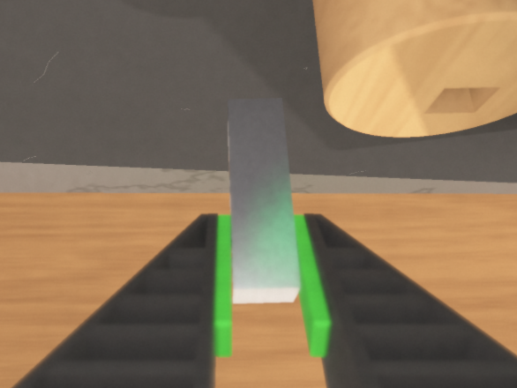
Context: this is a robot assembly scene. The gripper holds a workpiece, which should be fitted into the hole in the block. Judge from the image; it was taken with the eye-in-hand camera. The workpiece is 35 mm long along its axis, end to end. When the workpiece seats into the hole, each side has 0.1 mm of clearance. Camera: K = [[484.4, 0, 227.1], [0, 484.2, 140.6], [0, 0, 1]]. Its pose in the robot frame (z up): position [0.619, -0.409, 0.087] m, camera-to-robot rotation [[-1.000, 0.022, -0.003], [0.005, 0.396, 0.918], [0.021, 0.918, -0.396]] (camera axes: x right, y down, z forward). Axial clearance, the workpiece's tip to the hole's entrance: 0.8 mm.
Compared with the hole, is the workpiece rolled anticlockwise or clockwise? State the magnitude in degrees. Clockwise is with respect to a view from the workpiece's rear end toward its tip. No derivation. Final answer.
clockwise, 0.3°
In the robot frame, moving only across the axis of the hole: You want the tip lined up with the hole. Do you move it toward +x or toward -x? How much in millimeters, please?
-x, 41 mm
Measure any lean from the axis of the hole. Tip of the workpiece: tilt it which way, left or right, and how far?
2.2° to the right
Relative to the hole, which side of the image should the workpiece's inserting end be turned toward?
Right
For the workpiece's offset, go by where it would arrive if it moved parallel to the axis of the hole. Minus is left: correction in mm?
39 mm
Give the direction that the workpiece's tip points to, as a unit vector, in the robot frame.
[0.00, 0.11, -0.99]
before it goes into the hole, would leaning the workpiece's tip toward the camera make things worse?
no
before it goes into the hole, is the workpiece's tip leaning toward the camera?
no
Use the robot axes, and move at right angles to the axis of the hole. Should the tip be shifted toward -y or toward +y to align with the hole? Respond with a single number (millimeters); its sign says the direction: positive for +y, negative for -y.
-2
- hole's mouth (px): (460, 101)
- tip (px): (253, 113)
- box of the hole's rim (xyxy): [423, 87, 501, 113]
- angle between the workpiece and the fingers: 34.5°
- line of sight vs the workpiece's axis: 57.0°
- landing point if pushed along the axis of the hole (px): (253, 110)
